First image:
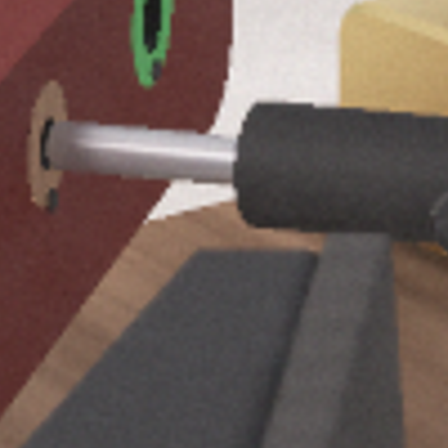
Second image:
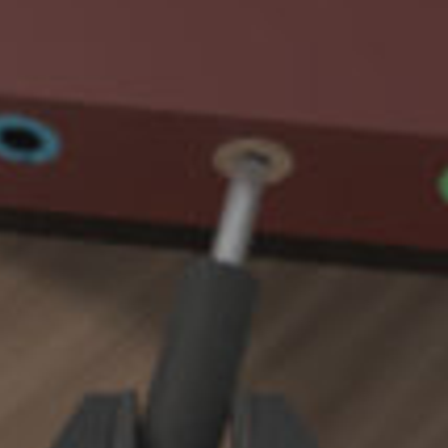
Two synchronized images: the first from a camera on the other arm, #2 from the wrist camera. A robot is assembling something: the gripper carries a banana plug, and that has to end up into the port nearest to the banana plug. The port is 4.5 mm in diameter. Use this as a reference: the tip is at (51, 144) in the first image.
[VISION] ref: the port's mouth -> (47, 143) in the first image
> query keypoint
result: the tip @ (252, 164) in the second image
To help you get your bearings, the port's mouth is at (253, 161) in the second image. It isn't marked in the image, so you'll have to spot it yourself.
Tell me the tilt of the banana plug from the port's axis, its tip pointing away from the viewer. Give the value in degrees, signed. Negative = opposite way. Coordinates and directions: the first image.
8.6
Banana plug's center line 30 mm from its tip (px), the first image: (399, 176)
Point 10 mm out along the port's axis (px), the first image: (167, 155)
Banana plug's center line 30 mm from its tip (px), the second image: (199, 365)
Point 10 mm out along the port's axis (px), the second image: (246, 229)
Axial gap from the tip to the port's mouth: 0 mm
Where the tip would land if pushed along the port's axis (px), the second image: (253, 161)
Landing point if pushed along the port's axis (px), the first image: (47, 144)

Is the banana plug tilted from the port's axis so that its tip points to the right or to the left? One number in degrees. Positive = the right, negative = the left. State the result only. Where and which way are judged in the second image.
7.8

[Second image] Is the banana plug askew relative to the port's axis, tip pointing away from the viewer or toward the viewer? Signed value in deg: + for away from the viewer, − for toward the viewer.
3.6

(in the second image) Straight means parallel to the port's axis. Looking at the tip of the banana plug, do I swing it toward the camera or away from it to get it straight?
Toward
